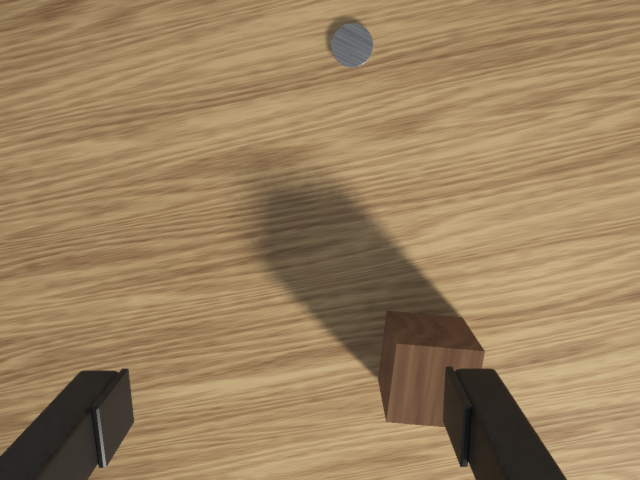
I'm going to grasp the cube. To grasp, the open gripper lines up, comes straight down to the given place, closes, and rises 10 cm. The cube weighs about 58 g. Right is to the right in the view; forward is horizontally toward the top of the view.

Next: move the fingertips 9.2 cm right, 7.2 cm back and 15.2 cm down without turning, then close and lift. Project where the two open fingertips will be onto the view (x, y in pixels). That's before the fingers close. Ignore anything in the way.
(405, 368) and (542, 367)

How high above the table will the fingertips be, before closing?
2.9 cm

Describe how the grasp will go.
A finger hits the cube on the way in.

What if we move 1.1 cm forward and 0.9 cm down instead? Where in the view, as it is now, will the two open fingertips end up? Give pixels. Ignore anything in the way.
(140, 337) and (438, 335)

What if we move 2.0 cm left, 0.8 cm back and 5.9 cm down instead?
(136, 327) and (348, 326)

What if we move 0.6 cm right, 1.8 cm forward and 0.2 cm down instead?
(155, 322) and (473, 320)

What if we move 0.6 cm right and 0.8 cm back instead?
(159, 425) and (466, 424)

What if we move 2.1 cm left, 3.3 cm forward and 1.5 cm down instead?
(60, 247) and (356, 245)

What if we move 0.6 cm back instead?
(133, 415) and (442, 414)

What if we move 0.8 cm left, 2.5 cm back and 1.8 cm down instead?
(133, 441) and (396, 441)
